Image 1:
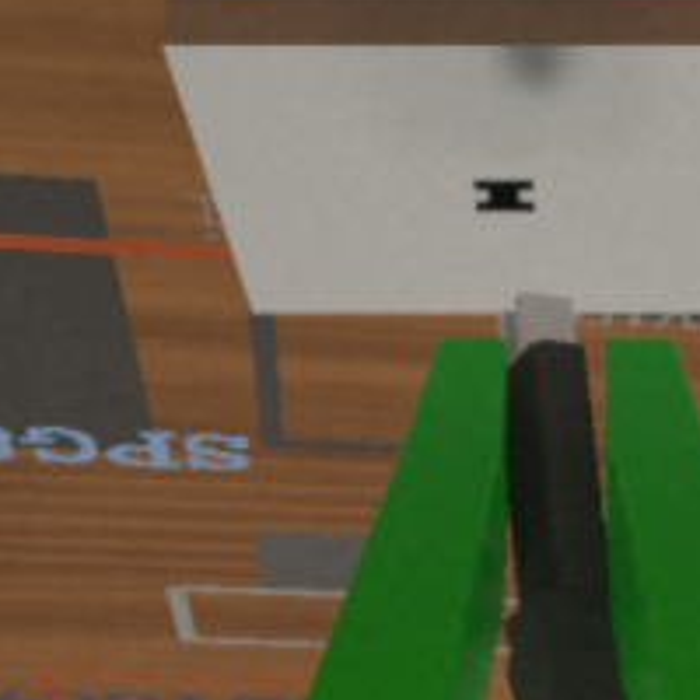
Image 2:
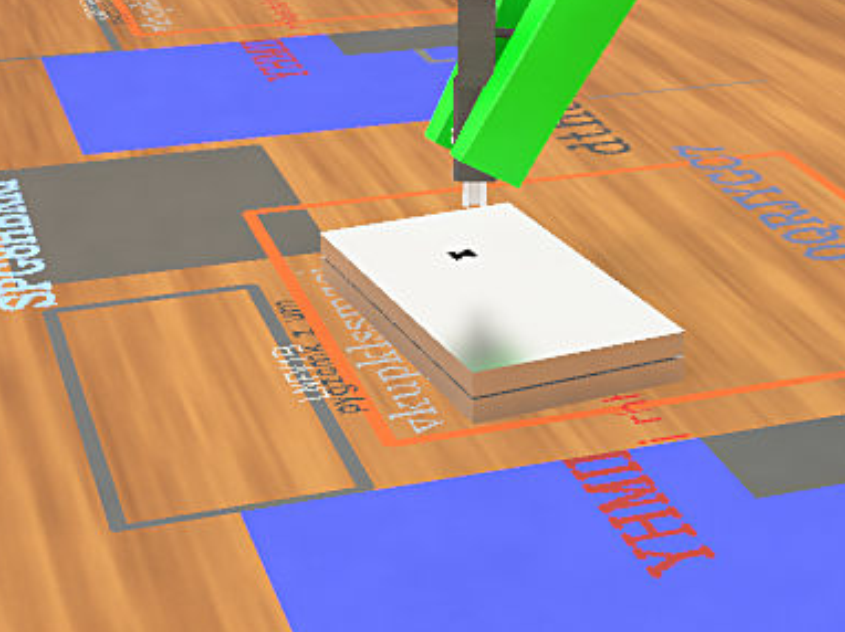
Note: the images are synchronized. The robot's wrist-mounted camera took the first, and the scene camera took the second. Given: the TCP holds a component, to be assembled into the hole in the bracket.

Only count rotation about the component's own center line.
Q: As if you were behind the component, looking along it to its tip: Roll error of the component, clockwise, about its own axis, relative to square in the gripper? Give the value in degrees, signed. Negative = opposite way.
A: 25
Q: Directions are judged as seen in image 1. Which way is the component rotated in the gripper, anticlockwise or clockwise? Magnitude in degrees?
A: Clockwise, 25 degrees
